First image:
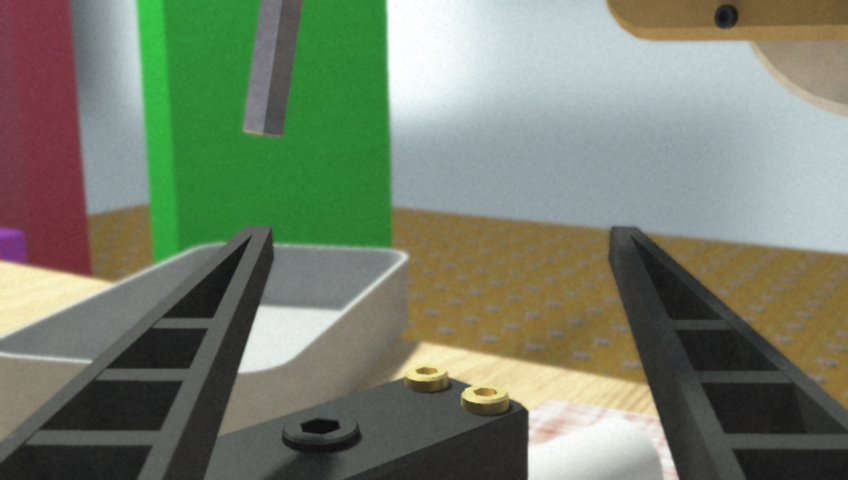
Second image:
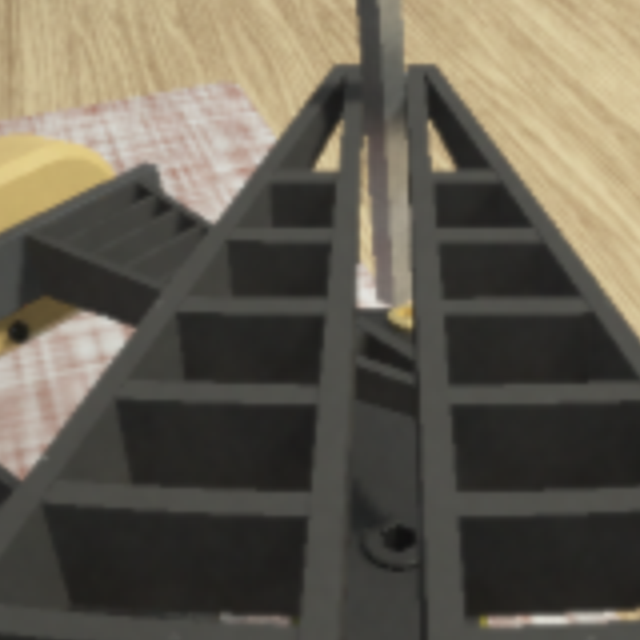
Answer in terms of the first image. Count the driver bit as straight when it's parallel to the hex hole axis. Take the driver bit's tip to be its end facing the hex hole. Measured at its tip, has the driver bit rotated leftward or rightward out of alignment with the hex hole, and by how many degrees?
Leftward, 11°

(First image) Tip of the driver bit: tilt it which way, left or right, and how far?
11° to the right

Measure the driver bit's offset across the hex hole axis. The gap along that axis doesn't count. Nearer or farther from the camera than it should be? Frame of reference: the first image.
nearer

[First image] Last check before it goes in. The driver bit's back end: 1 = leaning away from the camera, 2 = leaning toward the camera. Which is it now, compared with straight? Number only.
1

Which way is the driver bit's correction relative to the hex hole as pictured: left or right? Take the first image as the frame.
Right
